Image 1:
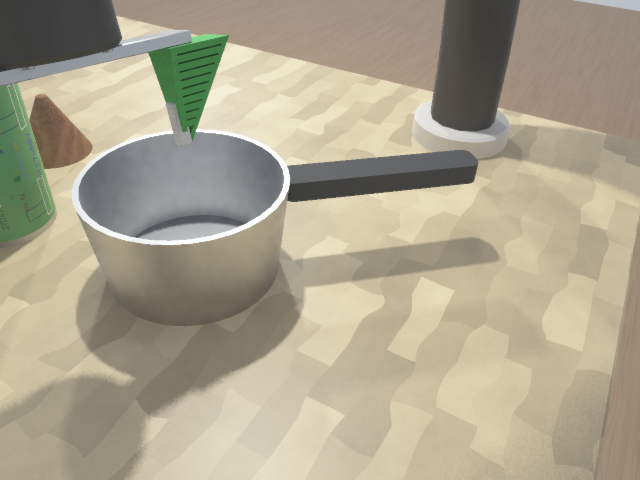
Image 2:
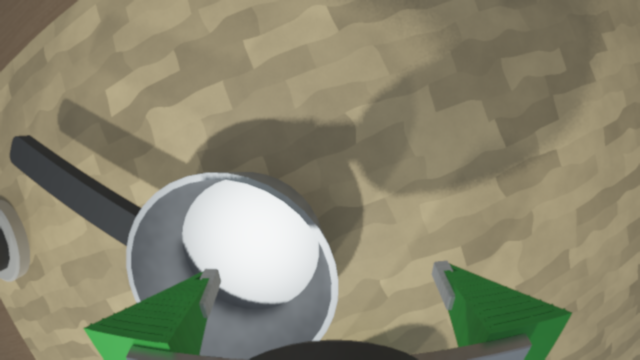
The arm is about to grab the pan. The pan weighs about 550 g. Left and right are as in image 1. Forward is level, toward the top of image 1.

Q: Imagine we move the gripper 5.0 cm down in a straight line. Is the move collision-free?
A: Yes.
